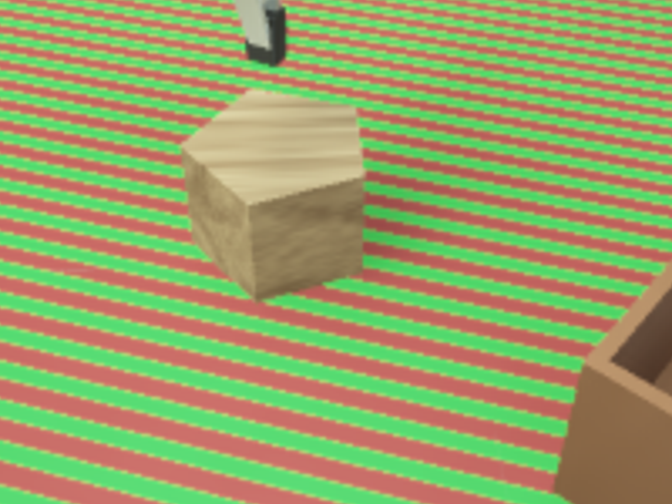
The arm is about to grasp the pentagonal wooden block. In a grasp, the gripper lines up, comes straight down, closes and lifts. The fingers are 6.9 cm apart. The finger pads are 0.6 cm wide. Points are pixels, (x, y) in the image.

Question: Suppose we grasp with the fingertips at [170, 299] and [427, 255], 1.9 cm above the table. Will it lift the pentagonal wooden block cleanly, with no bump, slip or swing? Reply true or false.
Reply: false
